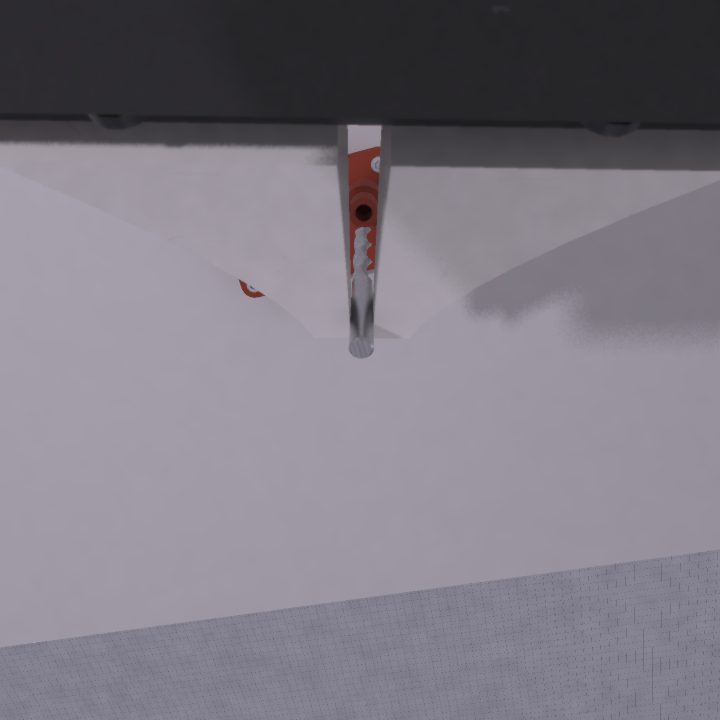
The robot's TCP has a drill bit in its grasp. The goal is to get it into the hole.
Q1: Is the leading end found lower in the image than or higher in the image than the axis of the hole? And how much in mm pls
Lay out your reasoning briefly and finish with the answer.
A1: Leading end at [363, 230], hole at [363, 213]
Gap along the axis ≈ 37.7 mm
Pushed straight in, it lands at [363, 208]
Its miss has a component of 4.6 px toward the top of the picture
Scale that way ≈ 3.28 px/mm
Offset = 4.6 / 3.28 = 1.4 mm
Final answer: 1.4 mm higher

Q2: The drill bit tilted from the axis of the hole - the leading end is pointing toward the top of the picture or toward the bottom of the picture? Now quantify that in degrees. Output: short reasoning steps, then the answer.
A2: Leading end at [363, 230]
50 mm back along its center line: [361, 327]
If it were straight, that would be at [361, 284]
The difference has a component of 43.8 px toward the bottom of the picture
At about 5.58 px/mm, that's 43.8 / 5.58 = 7.8 mm
Its tail end leans asin(7.8 / 50) = 9° that way, so its leading end points toward the top of the picture
Final answer: 9° up
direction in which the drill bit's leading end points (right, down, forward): [0.01, -0.51, 0.86]
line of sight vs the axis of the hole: 9°
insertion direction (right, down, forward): [0.01, -0.37, 0.93]
